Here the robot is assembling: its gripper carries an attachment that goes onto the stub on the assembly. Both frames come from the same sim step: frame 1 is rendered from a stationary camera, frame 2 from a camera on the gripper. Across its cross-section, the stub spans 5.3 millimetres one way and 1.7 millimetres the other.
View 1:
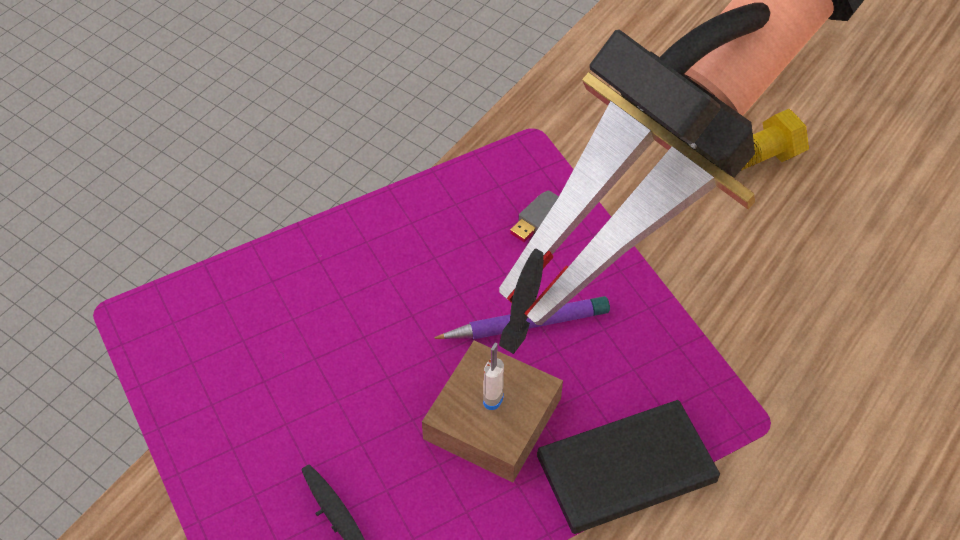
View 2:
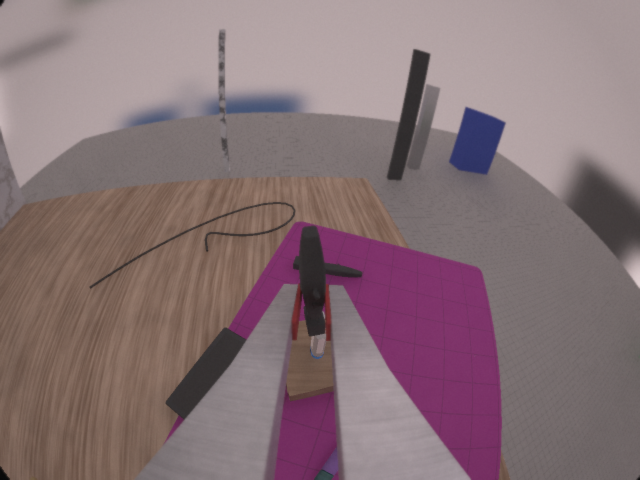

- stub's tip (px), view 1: [494, 346]
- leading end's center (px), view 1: [512, 341]
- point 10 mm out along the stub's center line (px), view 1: [494, 336]
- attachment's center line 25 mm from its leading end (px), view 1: [519, 315]
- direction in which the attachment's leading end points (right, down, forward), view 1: [-0.13, 0.61, 0.78]
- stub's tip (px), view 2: [323, 315]
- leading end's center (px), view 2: [314, 325]
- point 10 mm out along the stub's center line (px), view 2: [324, 306]
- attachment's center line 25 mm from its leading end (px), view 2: [313, 305]
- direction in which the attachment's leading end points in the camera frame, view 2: [-0.01, 0.70, 0.72]
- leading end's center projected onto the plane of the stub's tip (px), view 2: [314, 326]
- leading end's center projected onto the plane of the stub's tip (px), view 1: [512, 343]

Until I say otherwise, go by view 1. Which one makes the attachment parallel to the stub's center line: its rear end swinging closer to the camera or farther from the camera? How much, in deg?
1 degree closer

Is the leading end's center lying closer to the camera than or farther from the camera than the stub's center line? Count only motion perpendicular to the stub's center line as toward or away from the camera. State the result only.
farther

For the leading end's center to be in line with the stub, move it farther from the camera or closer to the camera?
closer

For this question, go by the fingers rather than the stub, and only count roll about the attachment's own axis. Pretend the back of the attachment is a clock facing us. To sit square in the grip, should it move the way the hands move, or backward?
It should move the way the hands move, 13°.

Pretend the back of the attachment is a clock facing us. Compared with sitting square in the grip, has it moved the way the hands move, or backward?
It has moved backward, 13°.
